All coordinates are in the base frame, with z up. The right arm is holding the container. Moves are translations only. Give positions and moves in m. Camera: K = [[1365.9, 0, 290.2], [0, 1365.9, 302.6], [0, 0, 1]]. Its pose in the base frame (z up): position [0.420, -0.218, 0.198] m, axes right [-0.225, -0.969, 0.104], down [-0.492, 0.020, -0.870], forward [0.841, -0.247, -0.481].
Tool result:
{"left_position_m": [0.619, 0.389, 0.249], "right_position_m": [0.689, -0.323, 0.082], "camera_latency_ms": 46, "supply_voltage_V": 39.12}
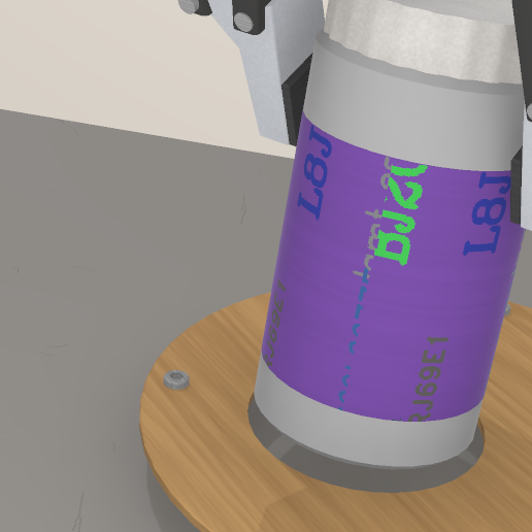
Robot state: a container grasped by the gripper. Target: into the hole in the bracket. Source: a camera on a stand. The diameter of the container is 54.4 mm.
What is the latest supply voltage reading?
39.12 V
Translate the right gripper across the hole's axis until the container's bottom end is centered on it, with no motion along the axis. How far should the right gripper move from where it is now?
[0.002, -0.002, 0.000]
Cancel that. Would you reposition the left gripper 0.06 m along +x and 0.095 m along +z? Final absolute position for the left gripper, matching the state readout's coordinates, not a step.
[0.679, 0.389, 0.344]
